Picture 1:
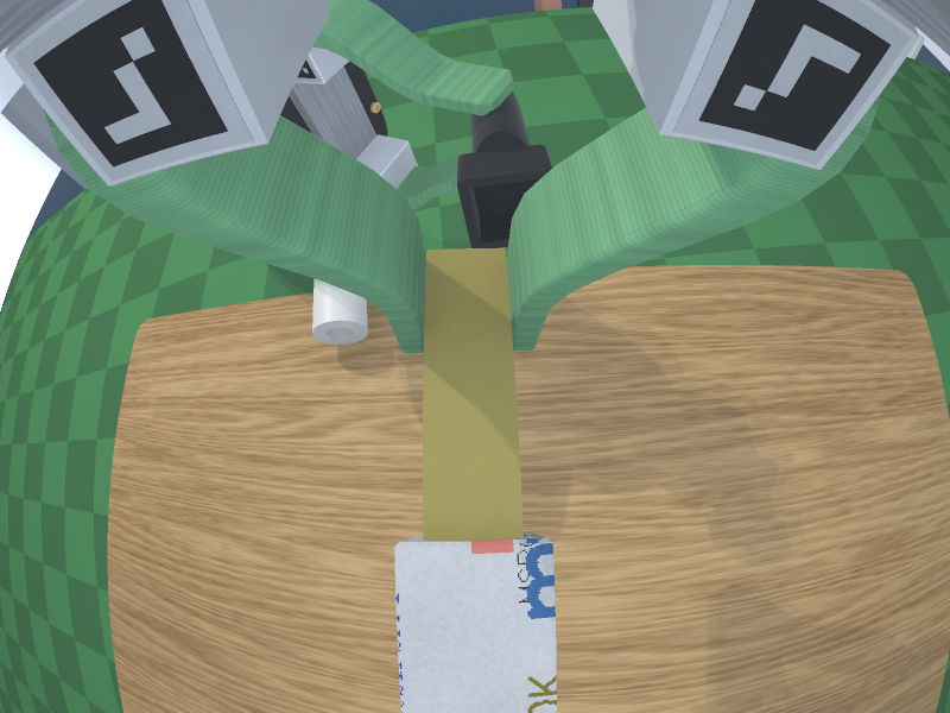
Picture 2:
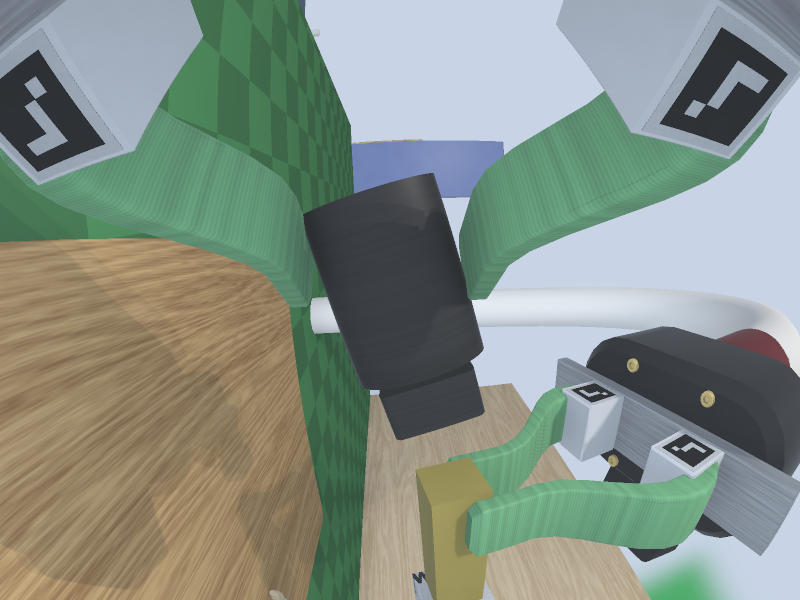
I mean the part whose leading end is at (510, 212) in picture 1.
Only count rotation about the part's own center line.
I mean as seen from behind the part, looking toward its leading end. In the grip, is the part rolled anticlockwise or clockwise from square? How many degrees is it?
0°
